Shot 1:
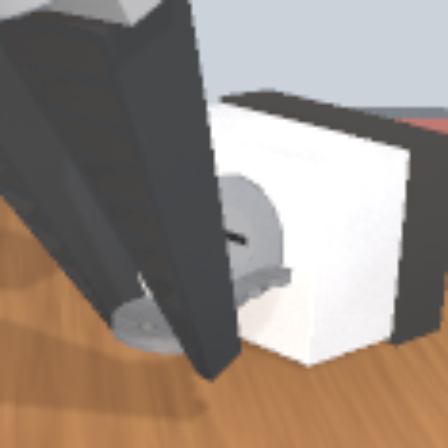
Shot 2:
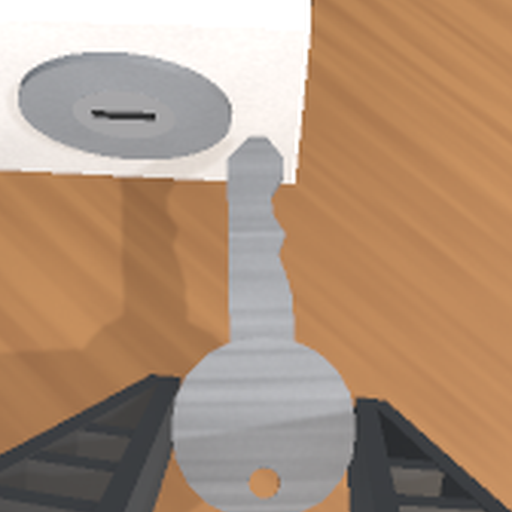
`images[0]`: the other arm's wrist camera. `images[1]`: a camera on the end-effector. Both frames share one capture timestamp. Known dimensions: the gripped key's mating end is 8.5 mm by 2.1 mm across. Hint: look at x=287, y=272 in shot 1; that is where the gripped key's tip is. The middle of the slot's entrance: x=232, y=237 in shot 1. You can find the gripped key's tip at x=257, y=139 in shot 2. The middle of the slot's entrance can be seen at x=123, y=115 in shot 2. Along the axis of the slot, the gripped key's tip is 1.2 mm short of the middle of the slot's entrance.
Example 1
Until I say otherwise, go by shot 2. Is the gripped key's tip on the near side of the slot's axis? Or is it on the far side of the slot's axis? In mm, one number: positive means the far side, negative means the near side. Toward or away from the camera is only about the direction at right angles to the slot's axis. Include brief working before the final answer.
Shot 2: tip at x=257, y=139, slot at x=123, y=115
Shot 1: tip at x=287, y=272, slot at x=232, y=237
Let g be the gap along the axis, d the offset away from shot 2's camera, and s the offset to the right in shot 2
s ≈ 18.8 mm
In shot 2 it looks 1.0 mm out along the axis: 0.9 g + 0.44 d - 0.04 s = 1.0
In shot 1 it looks 10.6 mm across the axis (down is positive): 0.87 d + 0.5 s = 10.6
Solving: g = 1.3 mm, d = 1.4 mm
Answer: 1.4
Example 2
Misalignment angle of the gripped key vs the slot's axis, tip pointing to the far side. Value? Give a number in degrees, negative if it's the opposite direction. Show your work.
If it were straight, the gripped key would be seen about 65° from end-on
It's seen about 68° from end-on
Its tail end leans 68 - 65 = 3° to the far side, so its tip points to the near side
Answer: -3
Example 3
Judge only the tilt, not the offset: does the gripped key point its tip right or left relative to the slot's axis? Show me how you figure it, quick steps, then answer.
Tip at x=257, y=139
30 mm back along its center line: x=262, y=354
If it were straight, that would be at x=244, y=351
The difference has a component of 18.8 px right
At about 7.66 px/mm, that's 18.8 / 7.66 = 2.5 mm
Its tail end leans asin(2.5 / 30) = 5° that way, so its tip points left
Answer: left
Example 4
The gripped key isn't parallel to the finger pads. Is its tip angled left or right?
left
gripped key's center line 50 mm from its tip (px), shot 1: x=135, y=337
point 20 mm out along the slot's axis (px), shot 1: x=171, y=252
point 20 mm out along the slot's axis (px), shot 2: x=107, y=252
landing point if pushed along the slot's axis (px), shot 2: x=257, y=132
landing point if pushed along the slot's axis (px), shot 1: x=290, y=271
